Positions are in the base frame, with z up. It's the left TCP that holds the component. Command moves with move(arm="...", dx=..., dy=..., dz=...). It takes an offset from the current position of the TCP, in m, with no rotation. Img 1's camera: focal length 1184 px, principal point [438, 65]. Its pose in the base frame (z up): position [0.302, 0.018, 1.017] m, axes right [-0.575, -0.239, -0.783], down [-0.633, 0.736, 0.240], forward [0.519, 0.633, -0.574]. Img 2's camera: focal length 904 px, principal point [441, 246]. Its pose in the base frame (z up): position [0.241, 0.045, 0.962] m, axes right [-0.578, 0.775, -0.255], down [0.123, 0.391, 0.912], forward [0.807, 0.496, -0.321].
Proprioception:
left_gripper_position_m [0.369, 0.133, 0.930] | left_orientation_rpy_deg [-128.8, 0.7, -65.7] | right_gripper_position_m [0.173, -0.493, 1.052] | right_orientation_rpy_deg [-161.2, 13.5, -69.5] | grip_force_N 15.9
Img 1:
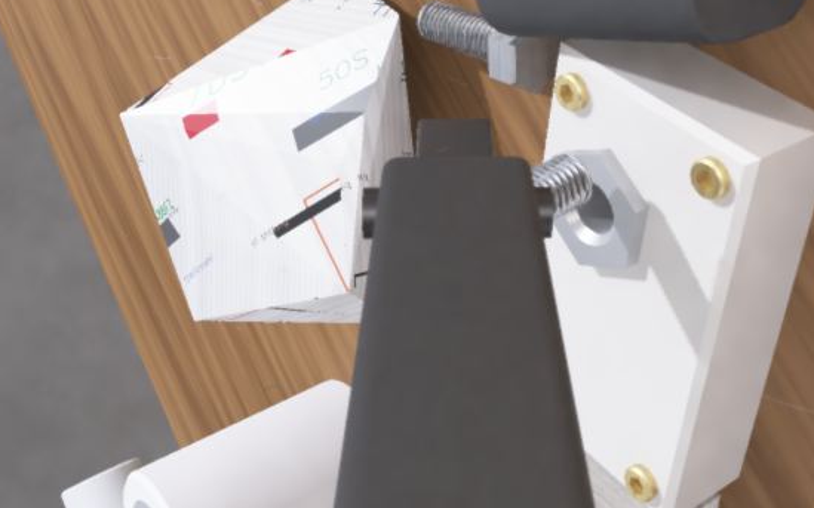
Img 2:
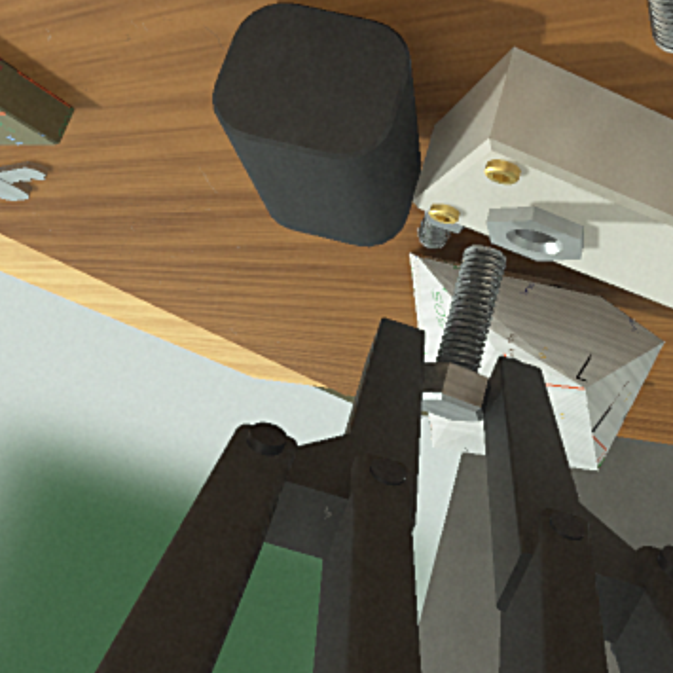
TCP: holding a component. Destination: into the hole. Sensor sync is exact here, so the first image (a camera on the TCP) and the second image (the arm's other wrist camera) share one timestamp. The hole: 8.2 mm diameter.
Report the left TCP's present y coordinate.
0.133

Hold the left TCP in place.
move(arm="left", dx=0.000, dy=0.000, dz=0.000)

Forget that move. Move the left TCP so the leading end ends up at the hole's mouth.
move(arm="left", dx=-0.001, dy=0.009, dz=-0.007)
